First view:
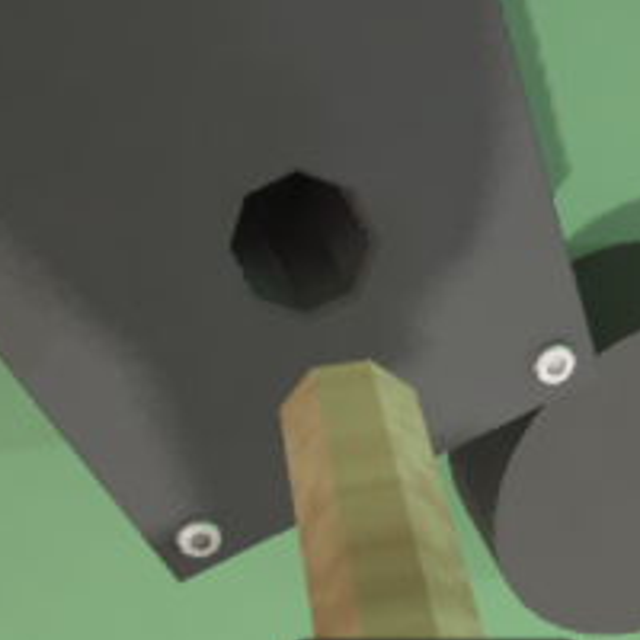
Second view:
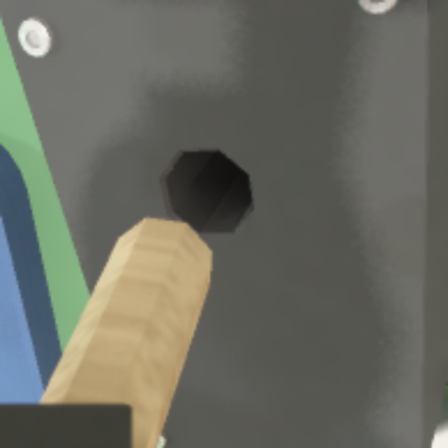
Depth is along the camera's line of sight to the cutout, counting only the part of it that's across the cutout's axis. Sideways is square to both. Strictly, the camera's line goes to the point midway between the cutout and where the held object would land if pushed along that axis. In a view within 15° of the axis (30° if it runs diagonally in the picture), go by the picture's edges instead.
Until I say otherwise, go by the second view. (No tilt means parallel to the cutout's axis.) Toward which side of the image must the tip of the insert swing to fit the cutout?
Right
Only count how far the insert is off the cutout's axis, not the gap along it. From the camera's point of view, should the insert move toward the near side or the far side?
Toward the far side.
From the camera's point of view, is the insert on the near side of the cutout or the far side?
The near side.
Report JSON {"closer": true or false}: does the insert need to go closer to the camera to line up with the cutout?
{"closer": false}
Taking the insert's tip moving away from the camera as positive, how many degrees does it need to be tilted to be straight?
-5°
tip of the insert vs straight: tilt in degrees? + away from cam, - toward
+5°
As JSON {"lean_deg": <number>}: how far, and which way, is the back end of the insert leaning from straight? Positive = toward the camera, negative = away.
{"lean_deg": 5}
